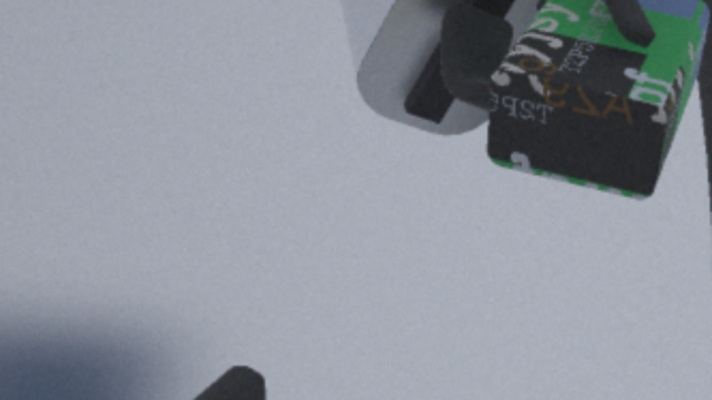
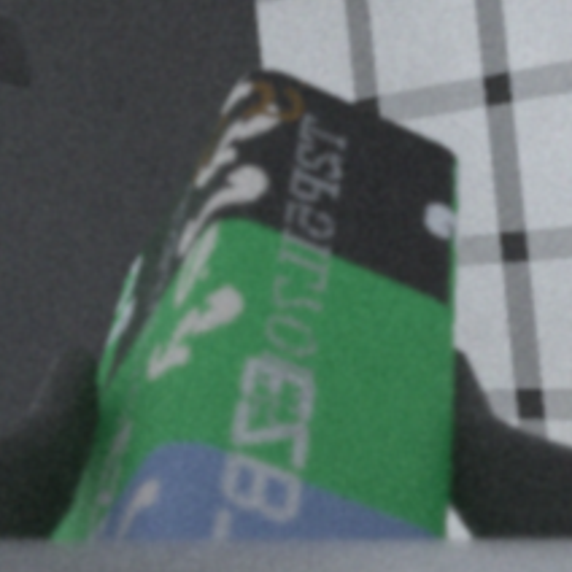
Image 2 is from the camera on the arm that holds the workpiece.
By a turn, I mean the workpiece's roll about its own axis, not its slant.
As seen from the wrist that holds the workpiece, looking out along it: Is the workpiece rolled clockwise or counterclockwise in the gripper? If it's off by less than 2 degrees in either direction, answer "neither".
clockwise
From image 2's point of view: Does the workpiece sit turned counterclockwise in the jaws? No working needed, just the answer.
no
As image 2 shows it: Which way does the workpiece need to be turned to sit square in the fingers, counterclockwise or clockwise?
counterclockwise
